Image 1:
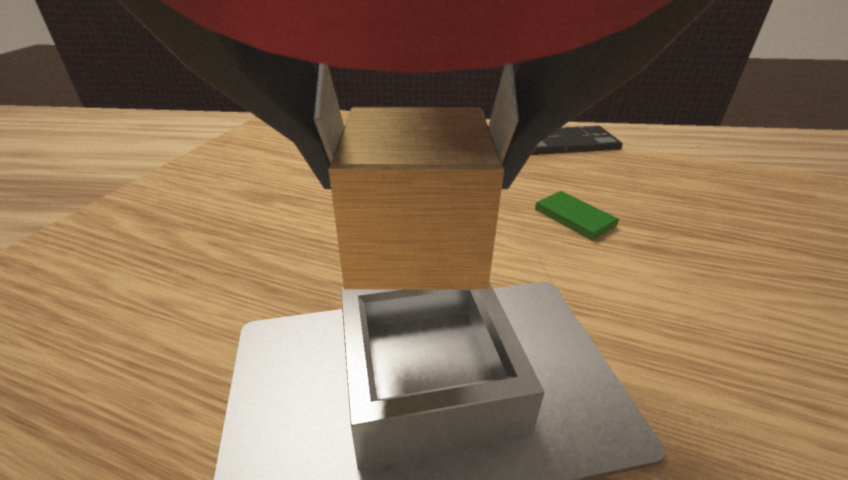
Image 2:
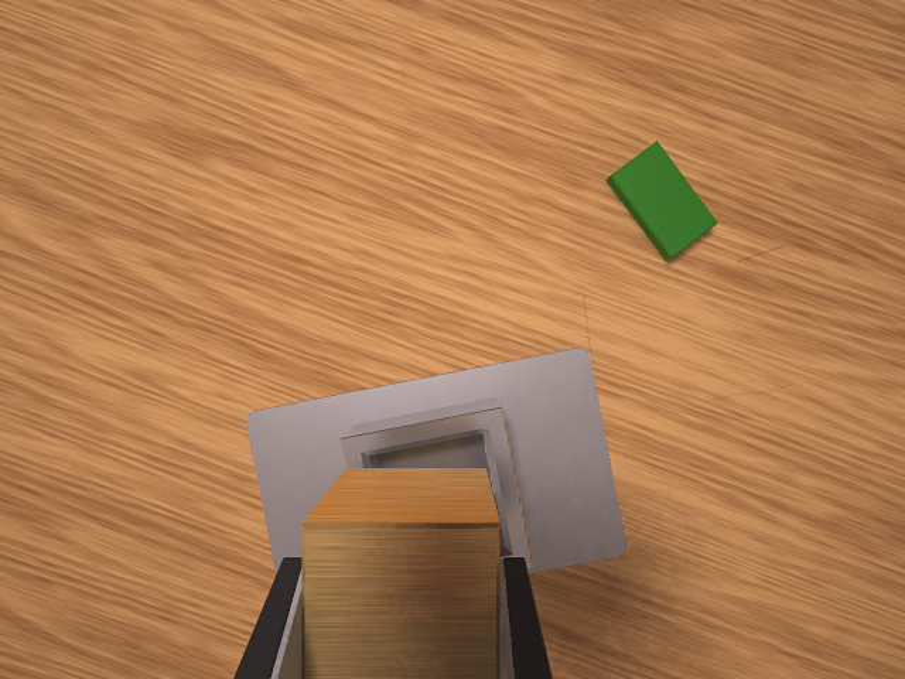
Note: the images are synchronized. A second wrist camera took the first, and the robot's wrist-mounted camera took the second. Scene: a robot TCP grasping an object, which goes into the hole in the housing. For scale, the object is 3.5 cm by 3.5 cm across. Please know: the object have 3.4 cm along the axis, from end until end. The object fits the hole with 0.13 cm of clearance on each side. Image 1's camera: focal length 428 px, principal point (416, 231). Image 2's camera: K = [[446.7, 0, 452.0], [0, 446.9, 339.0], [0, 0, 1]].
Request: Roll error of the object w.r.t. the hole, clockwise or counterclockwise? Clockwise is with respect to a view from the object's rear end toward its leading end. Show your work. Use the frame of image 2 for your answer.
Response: Across its leading end, its midline runs from (349, 537) to (482, 537)
Matched to the hole, that would run from (350, 549) to (481, 524)
So it's rolled about 11° clockwise
So: Clockwise

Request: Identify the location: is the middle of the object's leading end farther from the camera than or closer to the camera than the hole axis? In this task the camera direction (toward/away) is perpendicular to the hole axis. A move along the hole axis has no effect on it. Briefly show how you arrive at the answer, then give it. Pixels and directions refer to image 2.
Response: Image 2: leading end at (415, 537), hole at (437, 503)
Image 1: leading end at (416, 248), hole at (429, 332)
Let g be the gap along the axis, d the offset away from image 2's camera, and s the offset to the right in image 2
s ≈ -4.6 mm
In image 2 it looks 8.3 mm out along the axis: 0.35 g + 0.94 d + 0.04 s = 8.3
In image 1 it looks 22.5 mm out along the axis: 0.67 g - 0.74 d - 0.07 s = 22.5
Solving: g = 30.5 mm, d = -2.3 mm
So: Closer

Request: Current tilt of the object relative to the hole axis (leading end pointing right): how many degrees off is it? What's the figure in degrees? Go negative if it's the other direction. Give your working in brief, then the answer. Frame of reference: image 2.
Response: Leading end at (415, 537)
30 mm back along its center line: (402, 610)
If it were straight, that would be at (402, 610)
The difference has a component of 0.3 px right
At about 5.44 px/mm, that's 0.3 / 5.44 = 0.1 mm
Its rear end leans asin(0.1 / 30) = 0° that way
So: 0

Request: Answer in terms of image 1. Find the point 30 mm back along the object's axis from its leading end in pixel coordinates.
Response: (416, 147)

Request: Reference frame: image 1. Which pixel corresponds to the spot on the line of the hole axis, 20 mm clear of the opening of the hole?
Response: (430, 284)

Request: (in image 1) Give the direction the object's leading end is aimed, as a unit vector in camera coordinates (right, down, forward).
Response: [0.00, 0.82, 0.57]

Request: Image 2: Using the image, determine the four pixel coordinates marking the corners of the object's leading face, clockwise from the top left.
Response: (349, 470), (482, 470), (482, 603), (349, 603)

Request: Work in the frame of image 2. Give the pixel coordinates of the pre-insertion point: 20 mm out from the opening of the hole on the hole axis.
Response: (434, 530)

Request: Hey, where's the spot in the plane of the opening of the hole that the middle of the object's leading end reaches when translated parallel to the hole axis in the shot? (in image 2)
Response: (423, 494)

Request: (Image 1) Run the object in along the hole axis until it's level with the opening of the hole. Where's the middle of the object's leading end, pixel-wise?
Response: (416, 324)
